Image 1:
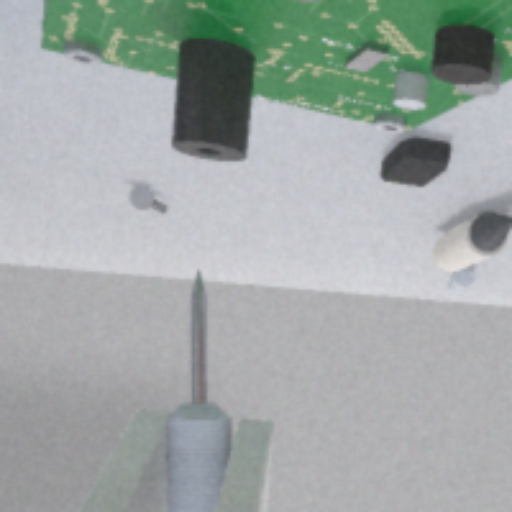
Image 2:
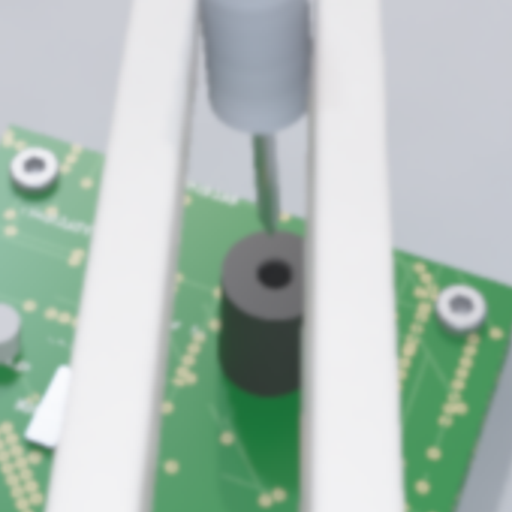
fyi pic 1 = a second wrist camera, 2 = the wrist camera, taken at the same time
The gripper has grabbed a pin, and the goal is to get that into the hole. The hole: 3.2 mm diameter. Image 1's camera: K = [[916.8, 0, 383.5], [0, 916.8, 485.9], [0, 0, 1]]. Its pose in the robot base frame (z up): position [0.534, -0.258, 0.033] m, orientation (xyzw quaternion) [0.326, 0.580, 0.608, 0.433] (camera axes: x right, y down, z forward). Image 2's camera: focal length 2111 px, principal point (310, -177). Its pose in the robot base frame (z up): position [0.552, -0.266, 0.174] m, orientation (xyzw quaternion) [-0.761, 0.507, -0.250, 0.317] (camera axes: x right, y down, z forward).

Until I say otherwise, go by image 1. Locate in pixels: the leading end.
(198, 270)

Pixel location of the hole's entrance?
(209, 151)

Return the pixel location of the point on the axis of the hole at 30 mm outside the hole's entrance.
(192, 366)

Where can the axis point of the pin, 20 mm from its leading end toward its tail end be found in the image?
(199, 420)

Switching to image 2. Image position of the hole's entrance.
(274, 273)

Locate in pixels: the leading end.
(270, 235)

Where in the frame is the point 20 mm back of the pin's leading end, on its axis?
(260, 90)

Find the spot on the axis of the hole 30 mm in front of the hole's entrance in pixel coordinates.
(291, 69)

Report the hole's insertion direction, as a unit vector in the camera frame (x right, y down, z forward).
[-0.06, 0.74, 0.67]

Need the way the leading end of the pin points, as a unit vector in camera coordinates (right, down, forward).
[0.03, 0.73, 0.69]

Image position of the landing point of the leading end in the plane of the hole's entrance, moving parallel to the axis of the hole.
(262, 346)

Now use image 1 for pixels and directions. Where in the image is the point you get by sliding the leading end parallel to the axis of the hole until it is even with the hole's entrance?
(209, 137)

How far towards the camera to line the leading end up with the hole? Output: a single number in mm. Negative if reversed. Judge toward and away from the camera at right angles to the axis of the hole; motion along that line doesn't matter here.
-8.3

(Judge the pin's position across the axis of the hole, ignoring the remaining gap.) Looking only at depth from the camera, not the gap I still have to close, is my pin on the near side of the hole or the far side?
It's on the near side.

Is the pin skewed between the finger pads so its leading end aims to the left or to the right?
Left

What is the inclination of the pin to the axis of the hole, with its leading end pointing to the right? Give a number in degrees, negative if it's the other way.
-5

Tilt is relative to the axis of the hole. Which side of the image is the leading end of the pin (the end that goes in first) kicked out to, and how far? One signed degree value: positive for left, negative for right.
5°

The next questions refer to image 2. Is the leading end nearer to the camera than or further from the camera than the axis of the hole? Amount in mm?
8.3 mm nearer

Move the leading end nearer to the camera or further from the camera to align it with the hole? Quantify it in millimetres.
8.3 mm further
